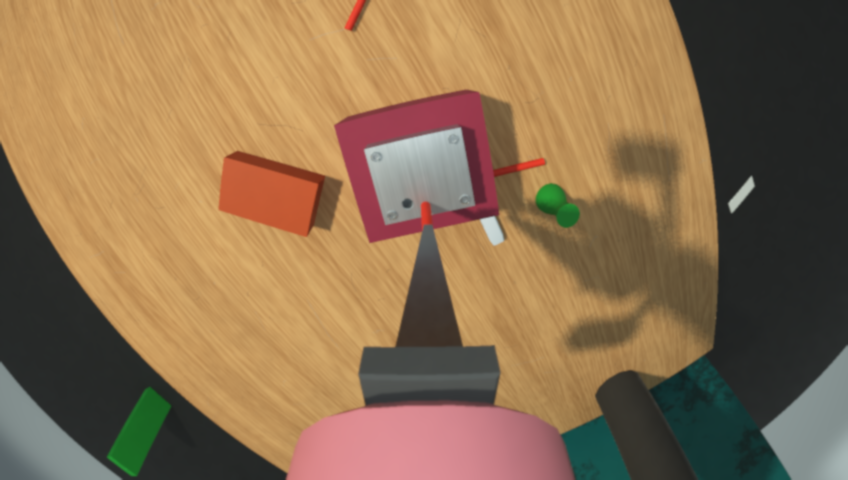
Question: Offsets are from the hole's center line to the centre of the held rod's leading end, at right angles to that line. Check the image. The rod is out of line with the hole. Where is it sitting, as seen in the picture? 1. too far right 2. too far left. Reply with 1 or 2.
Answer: 1
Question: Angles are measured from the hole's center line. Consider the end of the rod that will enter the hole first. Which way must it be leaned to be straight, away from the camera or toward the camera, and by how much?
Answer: Away from the camera, 4°
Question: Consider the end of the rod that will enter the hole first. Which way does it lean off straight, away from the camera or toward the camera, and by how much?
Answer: Toward the camera, 4°
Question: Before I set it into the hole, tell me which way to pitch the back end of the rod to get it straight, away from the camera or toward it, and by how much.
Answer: Toward the camera by 4°
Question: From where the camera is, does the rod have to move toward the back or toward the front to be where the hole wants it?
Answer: front
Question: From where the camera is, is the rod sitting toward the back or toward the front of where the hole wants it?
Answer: back
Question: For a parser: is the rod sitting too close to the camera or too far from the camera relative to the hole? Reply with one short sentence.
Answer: It is too far from the camera.
